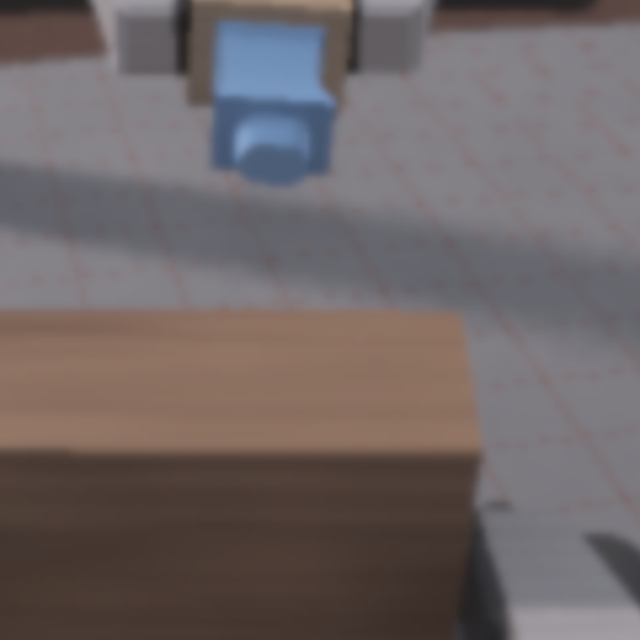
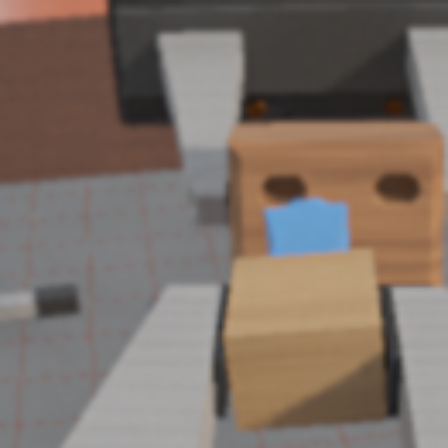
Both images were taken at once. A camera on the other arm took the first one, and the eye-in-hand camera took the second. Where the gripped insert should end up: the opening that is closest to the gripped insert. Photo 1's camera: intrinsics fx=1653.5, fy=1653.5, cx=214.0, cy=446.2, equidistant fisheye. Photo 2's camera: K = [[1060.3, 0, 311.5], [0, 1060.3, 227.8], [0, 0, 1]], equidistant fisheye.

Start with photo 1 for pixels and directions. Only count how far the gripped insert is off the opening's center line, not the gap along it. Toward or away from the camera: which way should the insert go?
Away from the camera

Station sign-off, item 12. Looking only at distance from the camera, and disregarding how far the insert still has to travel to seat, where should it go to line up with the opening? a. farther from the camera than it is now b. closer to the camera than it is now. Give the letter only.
a

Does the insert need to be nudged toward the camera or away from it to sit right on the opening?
Away from it

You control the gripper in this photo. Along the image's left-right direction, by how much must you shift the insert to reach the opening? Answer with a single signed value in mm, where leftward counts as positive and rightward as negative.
-4.0 mm

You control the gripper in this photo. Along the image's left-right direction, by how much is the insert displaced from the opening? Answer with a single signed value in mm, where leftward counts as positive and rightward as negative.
+4.0 mm

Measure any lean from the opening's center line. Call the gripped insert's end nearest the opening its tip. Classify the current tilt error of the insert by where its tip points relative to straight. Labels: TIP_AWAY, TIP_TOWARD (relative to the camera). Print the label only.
TIP_TOWARD

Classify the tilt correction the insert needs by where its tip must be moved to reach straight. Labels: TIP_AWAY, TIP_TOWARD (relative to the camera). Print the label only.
TIP_AWAY

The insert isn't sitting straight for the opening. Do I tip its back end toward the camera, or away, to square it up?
Toward
